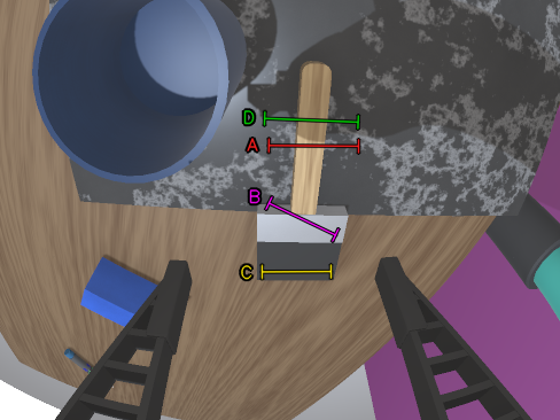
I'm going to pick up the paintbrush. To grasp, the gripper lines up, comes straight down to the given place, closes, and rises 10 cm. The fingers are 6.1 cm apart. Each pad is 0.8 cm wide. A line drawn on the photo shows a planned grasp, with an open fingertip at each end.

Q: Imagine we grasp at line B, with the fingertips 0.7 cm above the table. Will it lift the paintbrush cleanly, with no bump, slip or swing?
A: No
